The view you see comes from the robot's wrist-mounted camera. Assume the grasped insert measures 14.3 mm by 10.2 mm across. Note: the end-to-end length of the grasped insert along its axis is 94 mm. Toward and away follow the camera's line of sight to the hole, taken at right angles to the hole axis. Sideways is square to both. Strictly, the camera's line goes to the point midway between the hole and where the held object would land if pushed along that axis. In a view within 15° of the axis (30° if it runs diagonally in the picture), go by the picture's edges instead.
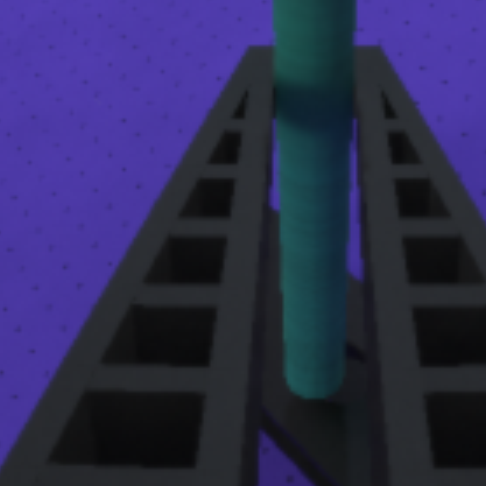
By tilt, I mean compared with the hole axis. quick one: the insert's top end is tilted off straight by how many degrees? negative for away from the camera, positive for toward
+11°
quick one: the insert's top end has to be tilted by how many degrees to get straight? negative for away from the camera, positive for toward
-11°
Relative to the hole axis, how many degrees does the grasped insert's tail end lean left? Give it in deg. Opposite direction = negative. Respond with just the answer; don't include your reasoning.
-15
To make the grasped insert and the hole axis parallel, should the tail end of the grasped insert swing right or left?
left
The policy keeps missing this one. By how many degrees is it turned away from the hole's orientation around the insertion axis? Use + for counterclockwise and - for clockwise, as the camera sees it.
-37°
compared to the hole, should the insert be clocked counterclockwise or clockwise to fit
counterclockwise
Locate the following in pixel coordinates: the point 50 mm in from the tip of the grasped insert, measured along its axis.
[314, 177]
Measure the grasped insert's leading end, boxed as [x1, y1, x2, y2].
[289, 336, 339, 397]
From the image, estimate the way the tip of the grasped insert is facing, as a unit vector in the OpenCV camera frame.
[0.00, 0.73, 0.68]
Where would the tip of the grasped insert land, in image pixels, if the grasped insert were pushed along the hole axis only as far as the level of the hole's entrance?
[319, 375]
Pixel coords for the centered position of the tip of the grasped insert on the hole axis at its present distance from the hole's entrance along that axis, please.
[335, 362]
